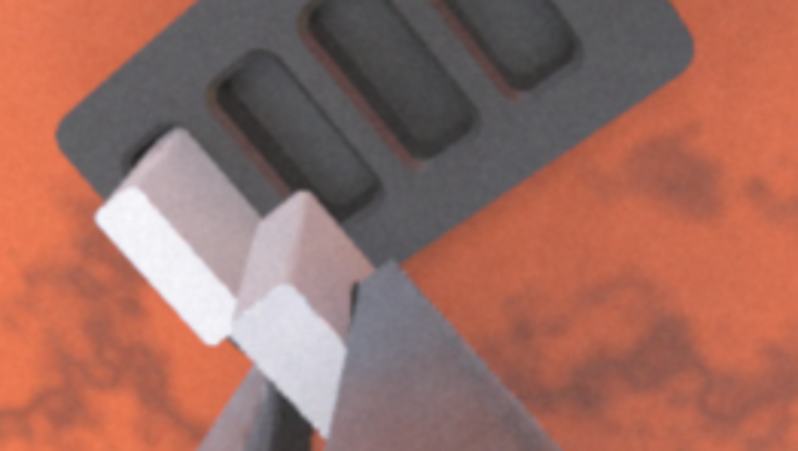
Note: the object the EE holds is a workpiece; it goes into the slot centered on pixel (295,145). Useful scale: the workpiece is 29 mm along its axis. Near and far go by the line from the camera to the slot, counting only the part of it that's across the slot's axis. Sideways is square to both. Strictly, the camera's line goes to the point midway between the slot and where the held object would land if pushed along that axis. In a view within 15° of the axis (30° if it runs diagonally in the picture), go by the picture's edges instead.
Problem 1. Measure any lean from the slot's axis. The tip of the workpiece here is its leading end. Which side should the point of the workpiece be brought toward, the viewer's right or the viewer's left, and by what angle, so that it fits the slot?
The viewer's right, 5°
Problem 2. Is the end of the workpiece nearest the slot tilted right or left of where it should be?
left
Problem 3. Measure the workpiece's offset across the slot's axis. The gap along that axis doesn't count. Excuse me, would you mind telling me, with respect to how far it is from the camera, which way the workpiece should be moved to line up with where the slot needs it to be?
Nearer the camera
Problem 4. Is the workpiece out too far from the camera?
Yes
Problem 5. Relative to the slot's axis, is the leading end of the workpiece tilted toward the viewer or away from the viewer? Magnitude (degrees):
away, 7 deg
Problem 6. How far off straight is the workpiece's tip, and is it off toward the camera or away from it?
7°, away from the camera
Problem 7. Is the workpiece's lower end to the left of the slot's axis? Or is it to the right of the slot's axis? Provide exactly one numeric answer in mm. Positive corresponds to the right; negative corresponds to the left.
13
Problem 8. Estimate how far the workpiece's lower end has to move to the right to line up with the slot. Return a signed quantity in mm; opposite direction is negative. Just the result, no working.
-13
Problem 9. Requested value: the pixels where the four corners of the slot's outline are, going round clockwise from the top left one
(205, 95), (262, 50), (384, 195), (326, 236)
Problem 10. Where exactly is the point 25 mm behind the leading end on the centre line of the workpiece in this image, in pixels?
(338, 375)
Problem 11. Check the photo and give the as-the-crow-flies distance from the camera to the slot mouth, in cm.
16.5 cm
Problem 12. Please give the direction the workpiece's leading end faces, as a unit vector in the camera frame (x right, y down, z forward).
[0.00, -0.37, 0.93]
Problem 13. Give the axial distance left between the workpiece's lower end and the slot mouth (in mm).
31 mm
